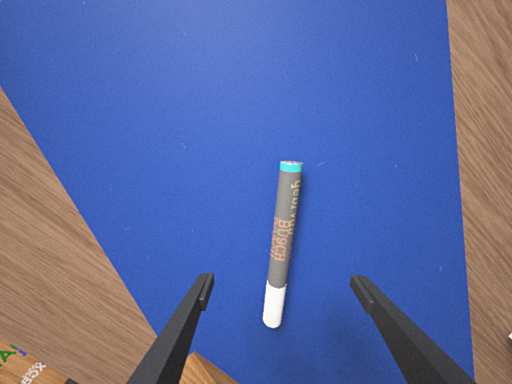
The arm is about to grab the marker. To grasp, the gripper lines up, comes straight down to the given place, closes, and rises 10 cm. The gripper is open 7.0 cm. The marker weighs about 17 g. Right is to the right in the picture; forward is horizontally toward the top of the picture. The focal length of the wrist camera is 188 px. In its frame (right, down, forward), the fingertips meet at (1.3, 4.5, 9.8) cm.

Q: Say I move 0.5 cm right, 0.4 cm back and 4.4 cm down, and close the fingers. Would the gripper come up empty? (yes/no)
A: yes

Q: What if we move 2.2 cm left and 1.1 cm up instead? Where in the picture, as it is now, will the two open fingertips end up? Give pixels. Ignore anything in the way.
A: (161, 293) and (311, 296)
